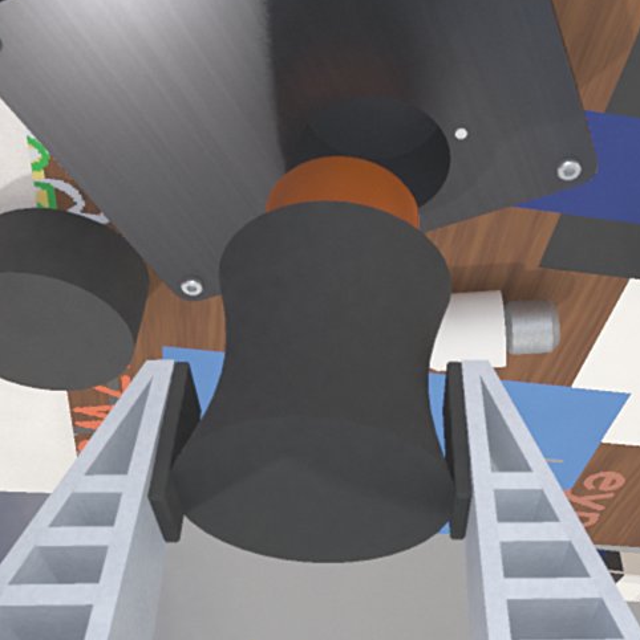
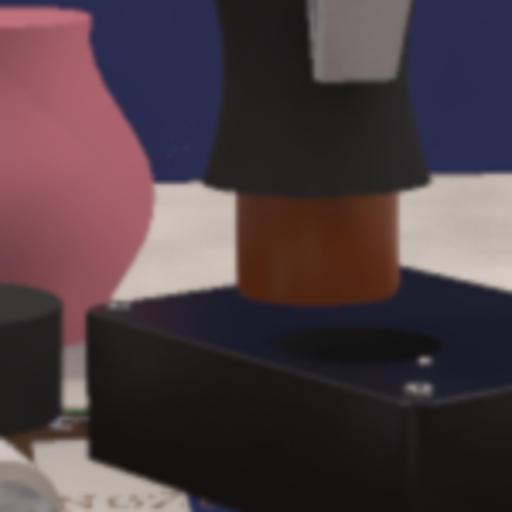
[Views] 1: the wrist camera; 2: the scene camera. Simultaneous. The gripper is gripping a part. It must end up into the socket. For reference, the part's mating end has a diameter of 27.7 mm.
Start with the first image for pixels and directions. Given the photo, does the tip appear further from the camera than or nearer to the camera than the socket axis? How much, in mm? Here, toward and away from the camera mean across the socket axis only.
5.7 mm further

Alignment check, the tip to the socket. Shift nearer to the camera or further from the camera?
Nearer

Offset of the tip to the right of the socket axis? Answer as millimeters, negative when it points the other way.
-5.3
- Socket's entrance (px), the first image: (373, 161)
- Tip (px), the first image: (343, 213)
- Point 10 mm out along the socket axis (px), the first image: (373, 197)
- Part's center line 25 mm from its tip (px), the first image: (332, 315)
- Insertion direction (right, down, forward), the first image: [-0.03, -0.74, 0.68]
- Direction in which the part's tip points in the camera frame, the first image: [0.01, -0.73, 0.68]
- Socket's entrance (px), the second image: (357, 344)
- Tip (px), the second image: (317, 292)
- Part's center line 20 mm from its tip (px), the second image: (316, 175)
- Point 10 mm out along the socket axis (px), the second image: (357, 286)
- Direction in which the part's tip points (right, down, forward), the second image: [0.02, 1.00, 0.08]
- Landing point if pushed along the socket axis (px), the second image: (317, 339)
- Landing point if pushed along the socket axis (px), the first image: (344, 184)

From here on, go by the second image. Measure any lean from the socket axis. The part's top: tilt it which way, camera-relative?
Toward the camera.
